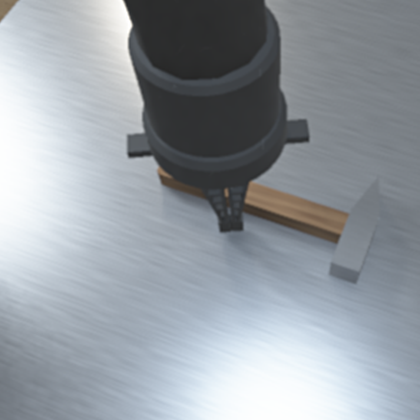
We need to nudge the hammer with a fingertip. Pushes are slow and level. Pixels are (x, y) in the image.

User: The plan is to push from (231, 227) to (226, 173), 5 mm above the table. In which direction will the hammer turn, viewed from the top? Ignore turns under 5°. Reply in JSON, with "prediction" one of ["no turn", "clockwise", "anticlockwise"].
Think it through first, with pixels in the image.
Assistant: In the image, it goes mostly up.
The center of mass is at (346, 231). Projected to the push's height, it's at (345, 235).
The push's line passes left of the center of mass.
Pushing up, left of the center of mass, turns it clockwise.
Answer: {"prediction": "clockwise"}
